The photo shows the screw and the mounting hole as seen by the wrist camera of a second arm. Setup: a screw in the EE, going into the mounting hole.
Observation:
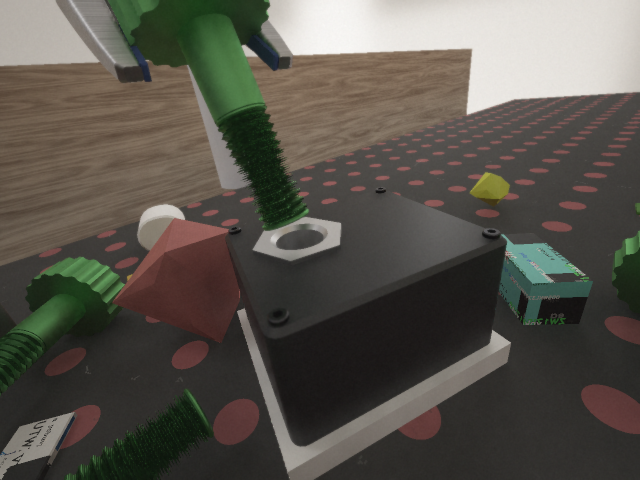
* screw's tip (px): (286, 221)
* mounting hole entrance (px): (299, 235)
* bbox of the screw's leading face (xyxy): [265, 211, 308, 231]
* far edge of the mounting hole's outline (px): (297, 226)
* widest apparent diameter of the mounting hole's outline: 48 px
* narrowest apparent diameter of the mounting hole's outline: 21 px
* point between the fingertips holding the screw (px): (218, 67)
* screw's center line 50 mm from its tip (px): (231, 93)
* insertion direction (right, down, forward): [0.12, 0.90, 0.42]
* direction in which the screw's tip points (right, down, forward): [0.37, 0.90, 0.21]
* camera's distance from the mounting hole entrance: 13.1 cm
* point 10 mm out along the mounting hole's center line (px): (295, 214)
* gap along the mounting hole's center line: 11.6 mm
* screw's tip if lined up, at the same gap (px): (295, 211)
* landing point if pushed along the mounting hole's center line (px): (291, 247)
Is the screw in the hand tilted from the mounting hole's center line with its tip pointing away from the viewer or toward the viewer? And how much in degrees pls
toward, 13.5°
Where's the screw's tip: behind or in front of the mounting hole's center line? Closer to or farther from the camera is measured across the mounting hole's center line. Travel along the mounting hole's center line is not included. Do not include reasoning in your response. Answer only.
in front
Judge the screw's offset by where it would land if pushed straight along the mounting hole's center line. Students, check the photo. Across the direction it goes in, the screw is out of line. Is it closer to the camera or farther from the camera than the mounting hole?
Closer
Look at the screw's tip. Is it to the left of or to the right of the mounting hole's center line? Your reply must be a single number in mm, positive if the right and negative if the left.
-3.9
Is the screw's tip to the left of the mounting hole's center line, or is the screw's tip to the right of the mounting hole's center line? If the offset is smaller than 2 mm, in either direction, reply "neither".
left
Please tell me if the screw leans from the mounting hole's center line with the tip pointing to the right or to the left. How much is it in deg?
right, 13.3°
